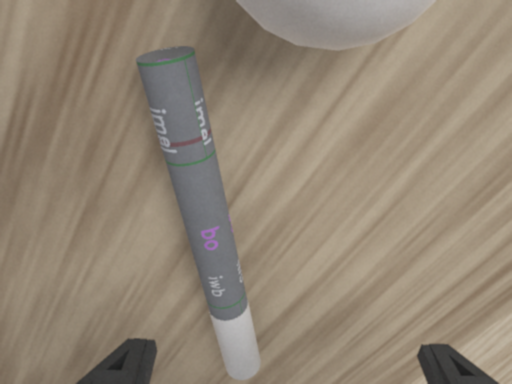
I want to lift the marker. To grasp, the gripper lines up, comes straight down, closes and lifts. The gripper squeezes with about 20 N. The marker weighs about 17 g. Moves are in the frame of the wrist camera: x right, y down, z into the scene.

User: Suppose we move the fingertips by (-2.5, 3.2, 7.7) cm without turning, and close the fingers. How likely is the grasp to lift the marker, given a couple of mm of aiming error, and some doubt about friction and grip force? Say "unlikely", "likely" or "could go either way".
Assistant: likely

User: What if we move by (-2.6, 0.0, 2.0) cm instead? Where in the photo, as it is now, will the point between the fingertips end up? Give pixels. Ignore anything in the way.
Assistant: (198, 321)

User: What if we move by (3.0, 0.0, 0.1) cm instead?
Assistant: (402, 344)
